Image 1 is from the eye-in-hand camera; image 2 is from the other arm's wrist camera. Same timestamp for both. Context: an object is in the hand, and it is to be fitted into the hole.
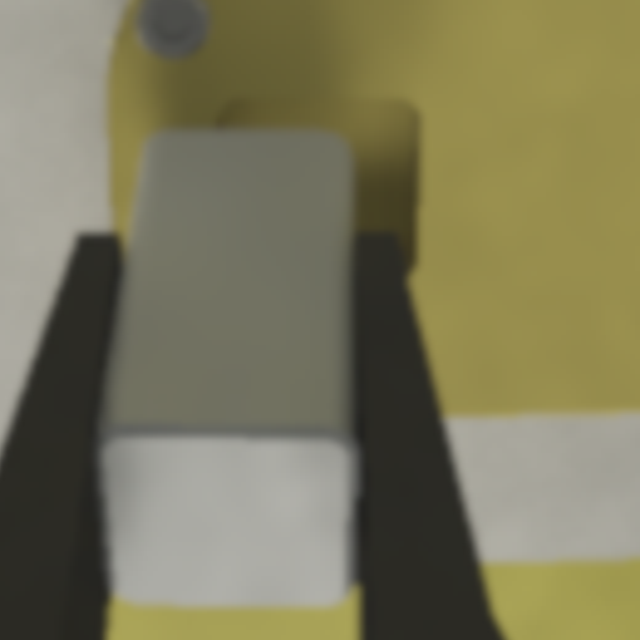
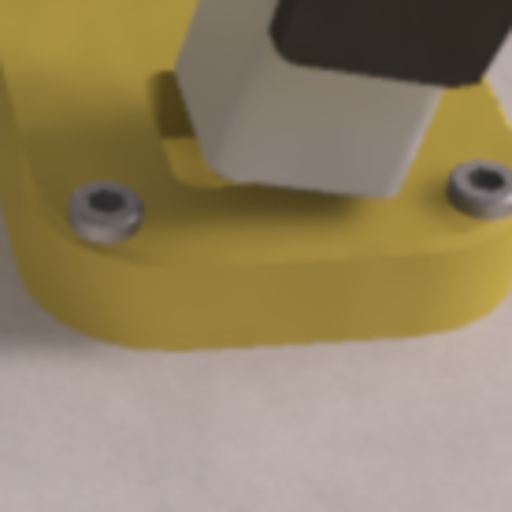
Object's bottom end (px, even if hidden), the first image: (248, 213)
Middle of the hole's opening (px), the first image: (319, 193)
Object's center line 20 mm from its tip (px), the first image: (237, 378)
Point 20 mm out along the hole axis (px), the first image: (322, 298)
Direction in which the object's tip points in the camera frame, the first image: [0.02, -0.46, 0.89]
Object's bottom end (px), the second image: (282, 132)
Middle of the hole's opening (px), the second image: (256, 123)
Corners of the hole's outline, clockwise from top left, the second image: (138, 72), (329, 61), (379, 177), (178, 188)
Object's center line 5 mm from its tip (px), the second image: (303, 80)
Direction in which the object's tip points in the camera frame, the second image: [-0.22, 0.77, 0.60]
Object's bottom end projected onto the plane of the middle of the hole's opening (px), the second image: (277, 164)
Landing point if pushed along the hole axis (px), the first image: (249, 198)
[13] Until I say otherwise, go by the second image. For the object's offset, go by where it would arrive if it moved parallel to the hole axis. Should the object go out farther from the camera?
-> Yes
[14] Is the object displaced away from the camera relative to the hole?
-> No
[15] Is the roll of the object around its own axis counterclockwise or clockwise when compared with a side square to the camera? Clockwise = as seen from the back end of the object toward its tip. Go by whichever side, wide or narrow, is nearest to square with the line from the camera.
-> Counterclockwise
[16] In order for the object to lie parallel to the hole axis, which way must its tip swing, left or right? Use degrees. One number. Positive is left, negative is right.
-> -12.2
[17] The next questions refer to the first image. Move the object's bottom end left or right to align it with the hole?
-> Right
